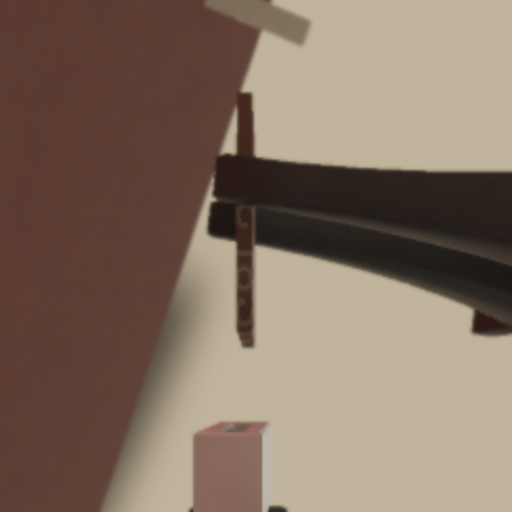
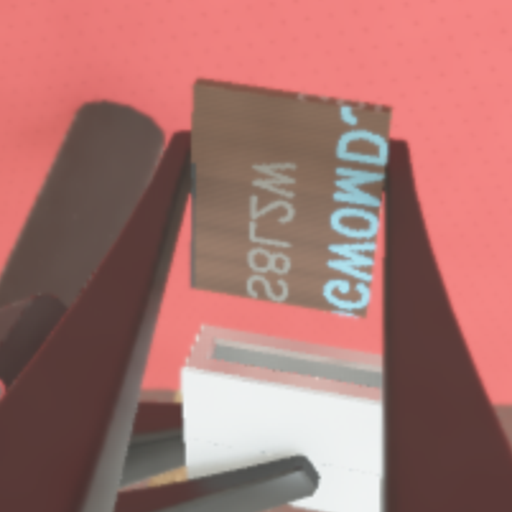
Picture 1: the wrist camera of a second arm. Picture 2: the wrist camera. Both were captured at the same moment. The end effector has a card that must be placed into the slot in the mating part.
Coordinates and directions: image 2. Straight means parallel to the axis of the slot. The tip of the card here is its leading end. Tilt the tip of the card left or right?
Right
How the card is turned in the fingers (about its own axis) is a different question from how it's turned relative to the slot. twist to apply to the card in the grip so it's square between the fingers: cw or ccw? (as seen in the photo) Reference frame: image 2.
ccw
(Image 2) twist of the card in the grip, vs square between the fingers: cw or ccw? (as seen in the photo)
cw
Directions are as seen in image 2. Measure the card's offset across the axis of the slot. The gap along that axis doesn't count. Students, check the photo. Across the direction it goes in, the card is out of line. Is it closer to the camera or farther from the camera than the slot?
Closer
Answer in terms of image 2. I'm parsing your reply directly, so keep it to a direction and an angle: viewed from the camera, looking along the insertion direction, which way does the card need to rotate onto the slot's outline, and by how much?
clockwise 2.4°
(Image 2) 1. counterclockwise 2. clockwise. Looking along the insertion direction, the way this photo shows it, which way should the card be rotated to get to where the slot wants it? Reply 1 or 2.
2
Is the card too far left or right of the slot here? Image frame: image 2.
left
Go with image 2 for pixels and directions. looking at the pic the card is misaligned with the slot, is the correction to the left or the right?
to the right
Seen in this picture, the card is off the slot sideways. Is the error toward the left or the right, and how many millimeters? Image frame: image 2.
Toward the left, 2.6 mm
